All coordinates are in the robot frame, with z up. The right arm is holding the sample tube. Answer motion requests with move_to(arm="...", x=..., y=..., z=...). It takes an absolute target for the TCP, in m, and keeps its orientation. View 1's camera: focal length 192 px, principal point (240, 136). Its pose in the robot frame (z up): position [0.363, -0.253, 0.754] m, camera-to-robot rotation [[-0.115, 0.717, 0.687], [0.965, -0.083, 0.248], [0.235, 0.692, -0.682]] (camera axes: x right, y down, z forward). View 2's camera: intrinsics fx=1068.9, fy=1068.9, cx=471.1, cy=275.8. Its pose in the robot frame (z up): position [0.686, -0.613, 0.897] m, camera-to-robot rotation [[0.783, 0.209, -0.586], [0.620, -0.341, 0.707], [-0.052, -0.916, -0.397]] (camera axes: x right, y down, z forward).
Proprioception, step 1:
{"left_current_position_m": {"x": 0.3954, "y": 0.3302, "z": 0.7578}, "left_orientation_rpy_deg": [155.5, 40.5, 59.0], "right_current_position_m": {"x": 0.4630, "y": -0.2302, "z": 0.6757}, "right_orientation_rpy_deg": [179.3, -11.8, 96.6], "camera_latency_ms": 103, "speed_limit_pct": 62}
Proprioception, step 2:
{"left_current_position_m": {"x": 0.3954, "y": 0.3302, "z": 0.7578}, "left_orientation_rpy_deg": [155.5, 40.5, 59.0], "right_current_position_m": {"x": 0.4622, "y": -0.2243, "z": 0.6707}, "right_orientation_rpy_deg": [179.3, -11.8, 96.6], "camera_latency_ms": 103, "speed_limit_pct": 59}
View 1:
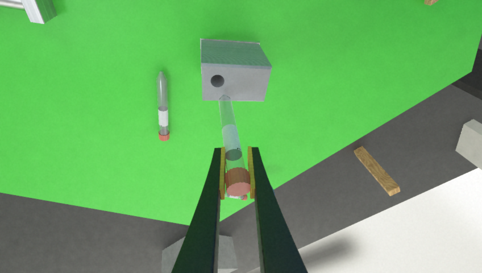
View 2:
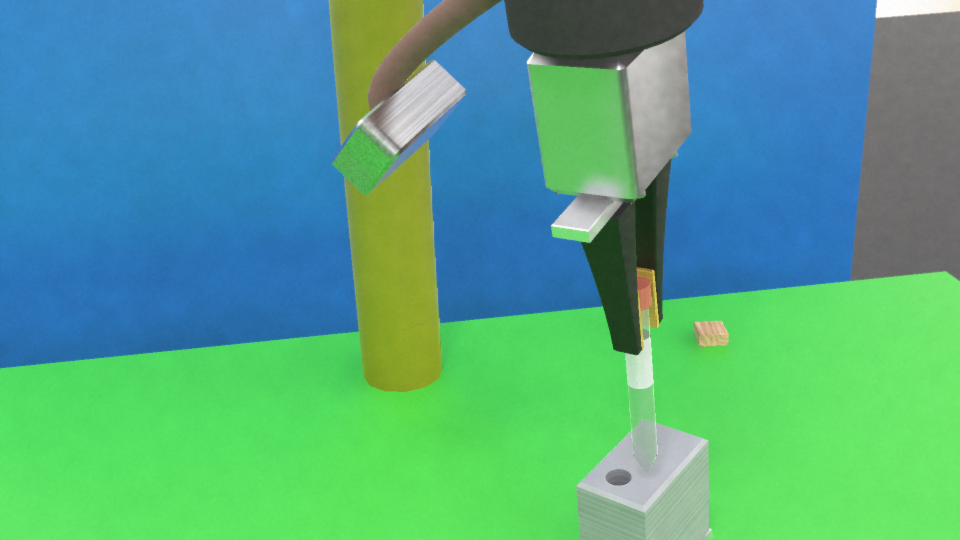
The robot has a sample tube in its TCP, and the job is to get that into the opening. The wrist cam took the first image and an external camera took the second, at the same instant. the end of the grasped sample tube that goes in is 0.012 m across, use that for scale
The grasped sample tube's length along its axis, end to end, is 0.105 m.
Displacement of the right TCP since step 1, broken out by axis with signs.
{"x": -0.0008, "y": 0.0059, "z": -0.0050}
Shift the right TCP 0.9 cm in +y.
move_to(arm="right", x=0.4622, y=-0.2153, z=0.6707)
